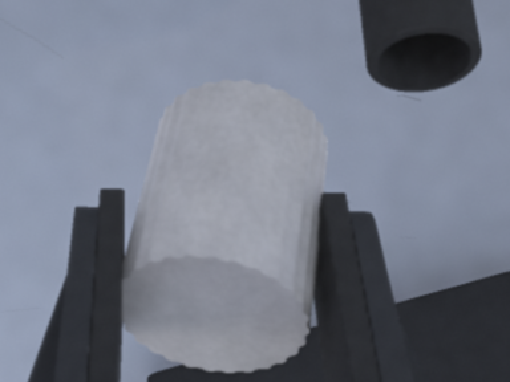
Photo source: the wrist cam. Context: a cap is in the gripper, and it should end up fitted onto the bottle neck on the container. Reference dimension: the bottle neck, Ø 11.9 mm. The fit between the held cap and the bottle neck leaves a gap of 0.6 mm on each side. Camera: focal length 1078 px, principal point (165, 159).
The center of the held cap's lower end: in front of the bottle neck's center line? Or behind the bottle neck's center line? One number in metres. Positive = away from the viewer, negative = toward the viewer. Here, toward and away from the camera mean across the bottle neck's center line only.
0.0048
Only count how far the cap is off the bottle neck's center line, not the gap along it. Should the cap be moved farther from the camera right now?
No
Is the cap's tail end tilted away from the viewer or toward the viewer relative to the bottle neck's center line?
toward
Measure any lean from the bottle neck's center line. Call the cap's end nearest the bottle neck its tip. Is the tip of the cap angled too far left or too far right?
Too far right
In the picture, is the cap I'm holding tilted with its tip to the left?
No
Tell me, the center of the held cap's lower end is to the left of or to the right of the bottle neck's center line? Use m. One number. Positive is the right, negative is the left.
-0.0199
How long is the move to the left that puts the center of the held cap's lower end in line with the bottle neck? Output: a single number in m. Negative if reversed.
-0.0199
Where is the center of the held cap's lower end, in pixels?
(242, 142)
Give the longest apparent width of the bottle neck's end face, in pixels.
117 px
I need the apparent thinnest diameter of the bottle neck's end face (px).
65 px
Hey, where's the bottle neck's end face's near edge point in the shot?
(425, 26)
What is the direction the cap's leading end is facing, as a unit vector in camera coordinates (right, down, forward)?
[0.18, -0.72, 0.67]
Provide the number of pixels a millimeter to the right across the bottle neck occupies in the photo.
9.8
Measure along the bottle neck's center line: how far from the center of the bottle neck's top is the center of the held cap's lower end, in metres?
0.0050 m
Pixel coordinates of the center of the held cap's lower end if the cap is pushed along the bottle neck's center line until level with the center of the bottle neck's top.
(240, 105)
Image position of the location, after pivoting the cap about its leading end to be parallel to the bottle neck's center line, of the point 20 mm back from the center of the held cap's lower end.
(249, 313)
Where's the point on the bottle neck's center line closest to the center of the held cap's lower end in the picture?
(429, 100)
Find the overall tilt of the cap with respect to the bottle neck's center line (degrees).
16°
